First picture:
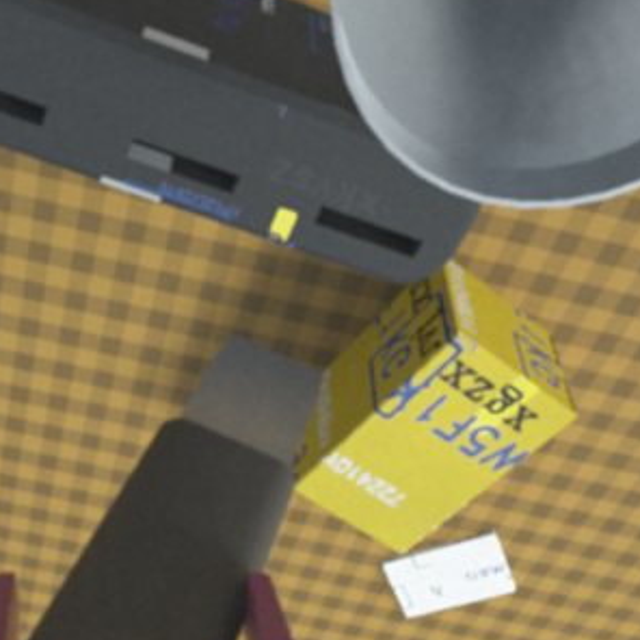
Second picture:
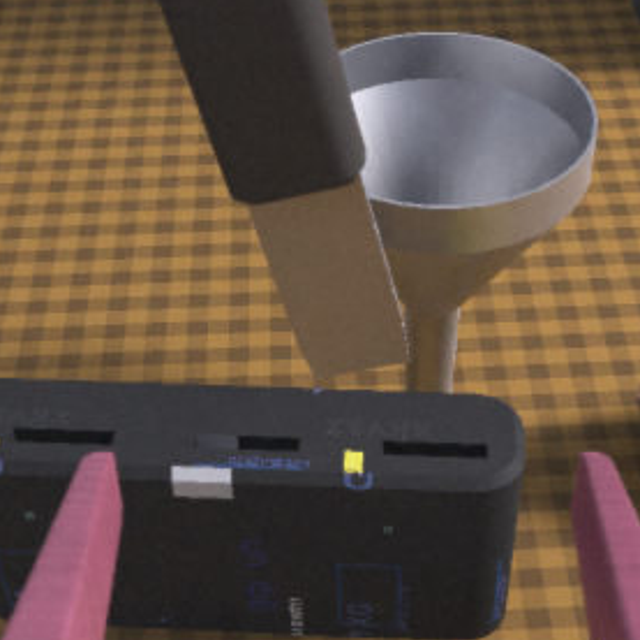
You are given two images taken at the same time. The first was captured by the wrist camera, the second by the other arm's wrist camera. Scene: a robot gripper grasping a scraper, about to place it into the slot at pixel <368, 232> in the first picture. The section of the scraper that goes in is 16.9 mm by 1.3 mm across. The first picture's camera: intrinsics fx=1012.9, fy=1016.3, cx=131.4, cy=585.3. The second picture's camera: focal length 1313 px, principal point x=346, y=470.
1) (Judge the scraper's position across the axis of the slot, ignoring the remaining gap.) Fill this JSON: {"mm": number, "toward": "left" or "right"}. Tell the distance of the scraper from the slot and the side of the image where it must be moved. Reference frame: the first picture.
{"mm": 15.9, "toward": "right"}
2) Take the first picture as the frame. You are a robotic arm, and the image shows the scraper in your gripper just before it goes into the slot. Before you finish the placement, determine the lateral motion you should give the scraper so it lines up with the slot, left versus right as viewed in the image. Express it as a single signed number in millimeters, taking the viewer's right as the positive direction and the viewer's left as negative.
+15.9 mm
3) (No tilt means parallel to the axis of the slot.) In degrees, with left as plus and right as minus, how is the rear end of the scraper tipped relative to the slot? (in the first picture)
+11°
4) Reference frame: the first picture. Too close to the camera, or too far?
Too far.
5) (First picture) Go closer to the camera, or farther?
Closer.
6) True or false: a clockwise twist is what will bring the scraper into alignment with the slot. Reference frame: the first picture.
True
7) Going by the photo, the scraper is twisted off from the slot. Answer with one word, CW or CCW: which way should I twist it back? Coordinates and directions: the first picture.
CW
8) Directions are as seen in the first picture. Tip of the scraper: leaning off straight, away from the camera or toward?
Away
